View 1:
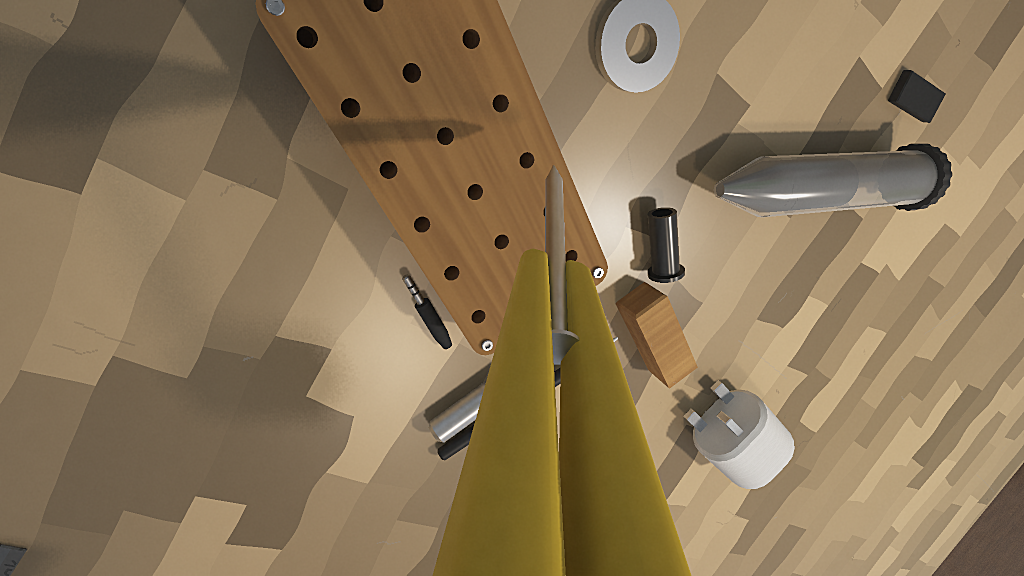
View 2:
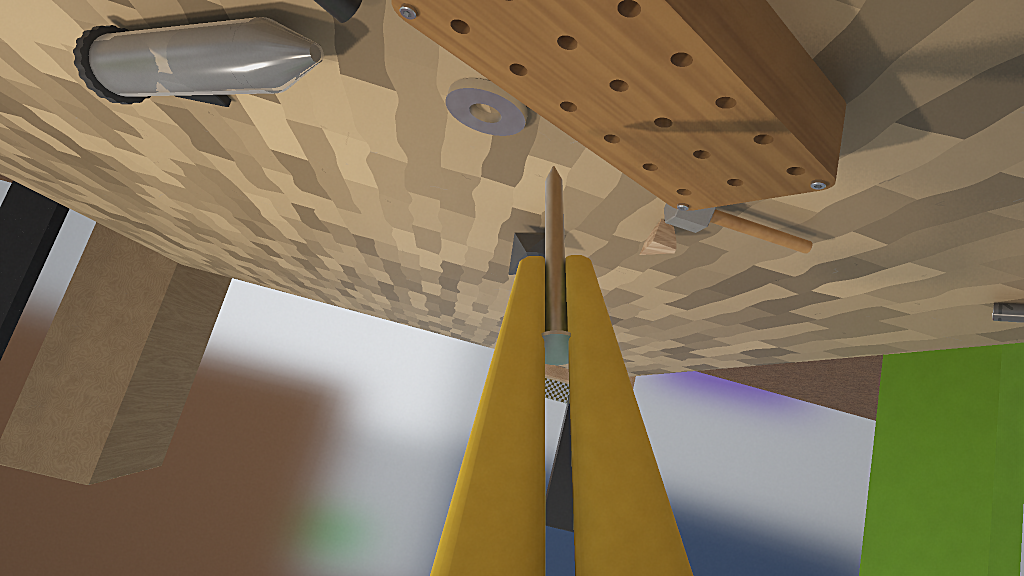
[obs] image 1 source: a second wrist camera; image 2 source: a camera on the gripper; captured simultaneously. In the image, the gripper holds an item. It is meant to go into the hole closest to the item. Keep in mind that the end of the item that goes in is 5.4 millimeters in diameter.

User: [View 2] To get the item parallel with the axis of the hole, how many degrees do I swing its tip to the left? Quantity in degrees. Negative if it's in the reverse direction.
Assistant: -9

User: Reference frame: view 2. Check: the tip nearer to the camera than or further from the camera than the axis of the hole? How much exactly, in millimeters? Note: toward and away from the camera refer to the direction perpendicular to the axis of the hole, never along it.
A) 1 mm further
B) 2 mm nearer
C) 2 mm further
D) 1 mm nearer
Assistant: C

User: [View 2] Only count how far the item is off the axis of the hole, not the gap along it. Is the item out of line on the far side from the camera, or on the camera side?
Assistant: On the far side from the camera, 2 mm.

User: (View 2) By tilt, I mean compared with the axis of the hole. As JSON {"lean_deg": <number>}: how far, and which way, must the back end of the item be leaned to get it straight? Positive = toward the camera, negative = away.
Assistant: {"lean_deg": -32}

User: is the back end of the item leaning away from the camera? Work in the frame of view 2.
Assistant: no
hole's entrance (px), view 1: [526, 160]
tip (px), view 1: [553, 166]
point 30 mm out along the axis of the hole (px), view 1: [564, 177]
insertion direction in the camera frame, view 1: [-0.37, -0.38, 0.85]
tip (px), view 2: [553, 166]
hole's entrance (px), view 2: [568, 106]
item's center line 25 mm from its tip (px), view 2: [554, 217]
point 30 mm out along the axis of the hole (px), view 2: [546, 191]
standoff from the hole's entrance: 21 mm
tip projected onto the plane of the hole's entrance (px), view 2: [568, 109]
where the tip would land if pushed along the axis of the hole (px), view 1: [528, 155]

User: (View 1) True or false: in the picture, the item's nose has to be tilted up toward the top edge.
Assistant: False

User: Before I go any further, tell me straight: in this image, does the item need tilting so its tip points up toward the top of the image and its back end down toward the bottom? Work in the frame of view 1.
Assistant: No
